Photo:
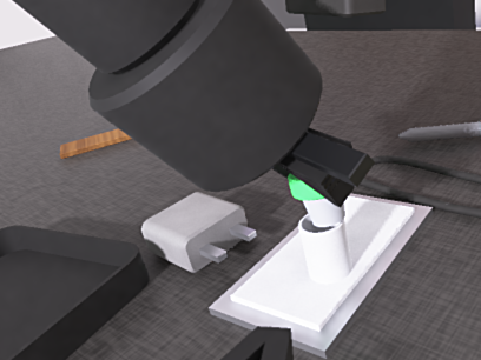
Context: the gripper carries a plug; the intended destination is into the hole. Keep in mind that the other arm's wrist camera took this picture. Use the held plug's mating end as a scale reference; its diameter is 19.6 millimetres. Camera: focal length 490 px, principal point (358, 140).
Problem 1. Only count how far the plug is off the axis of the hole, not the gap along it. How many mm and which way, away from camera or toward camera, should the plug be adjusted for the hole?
4.8 mm away from the camera.
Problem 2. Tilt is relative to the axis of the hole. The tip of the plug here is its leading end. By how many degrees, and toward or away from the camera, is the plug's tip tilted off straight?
5 degrees, toward the camera.
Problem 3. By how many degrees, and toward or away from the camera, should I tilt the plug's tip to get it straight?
5 degrees, away from the camera.
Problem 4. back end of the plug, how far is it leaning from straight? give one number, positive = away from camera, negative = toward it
+5°
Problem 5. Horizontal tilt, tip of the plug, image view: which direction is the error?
Right
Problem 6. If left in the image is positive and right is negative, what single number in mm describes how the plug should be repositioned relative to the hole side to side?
+4.1 mm
